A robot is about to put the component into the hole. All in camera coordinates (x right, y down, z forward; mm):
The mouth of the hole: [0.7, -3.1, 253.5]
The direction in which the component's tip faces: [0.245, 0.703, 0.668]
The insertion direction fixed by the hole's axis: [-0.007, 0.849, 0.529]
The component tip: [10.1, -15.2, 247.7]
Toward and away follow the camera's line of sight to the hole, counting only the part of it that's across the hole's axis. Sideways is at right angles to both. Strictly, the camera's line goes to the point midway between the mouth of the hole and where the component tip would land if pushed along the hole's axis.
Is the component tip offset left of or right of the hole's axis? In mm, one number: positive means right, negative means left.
9.2
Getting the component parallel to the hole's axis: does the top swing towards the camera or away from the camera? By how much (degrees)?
12 degrees away
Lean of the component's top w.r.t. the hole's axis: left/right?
left
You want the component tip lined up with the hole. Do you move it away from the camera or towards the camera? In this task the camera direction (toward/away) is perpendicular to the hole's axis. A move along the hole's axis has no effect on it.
towards
